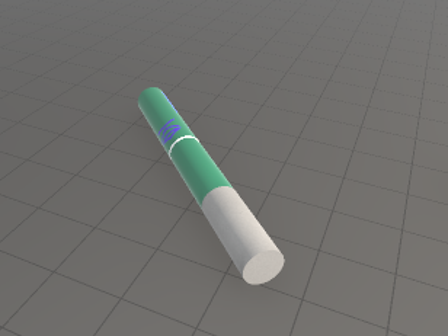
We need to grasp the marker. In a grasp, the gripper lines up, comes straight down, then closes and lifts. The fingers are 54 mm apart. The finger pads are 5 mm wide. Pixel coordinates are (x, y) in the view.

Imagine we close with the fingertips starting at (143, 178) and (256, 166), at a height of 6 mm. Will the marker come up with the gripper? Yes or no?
Yes
